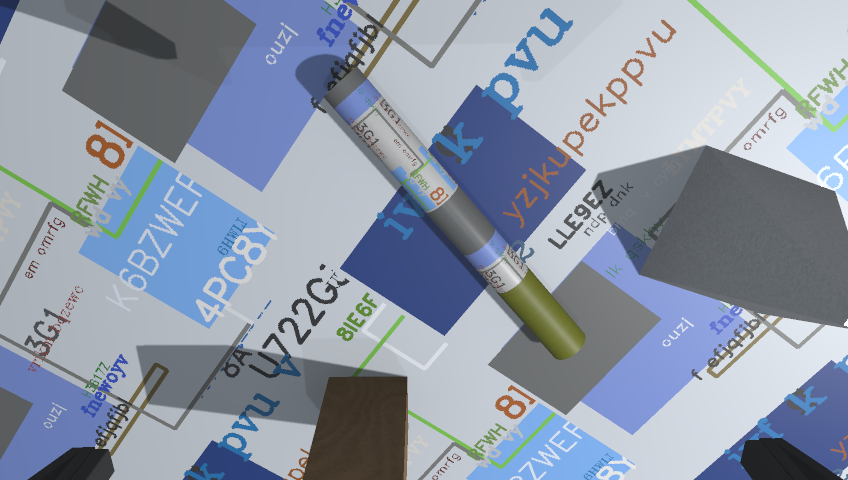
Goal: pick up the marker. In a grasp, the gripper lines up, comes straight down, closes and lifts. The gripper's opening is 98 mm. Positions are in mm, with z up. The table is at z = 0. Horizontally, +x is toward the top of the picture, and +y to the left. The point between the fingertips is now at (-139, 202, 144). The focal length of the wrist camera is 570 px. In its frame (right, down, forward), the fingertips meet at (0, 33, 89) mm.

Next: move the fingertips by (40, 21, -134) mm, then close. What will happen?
It slips out of the fingers as they lift.
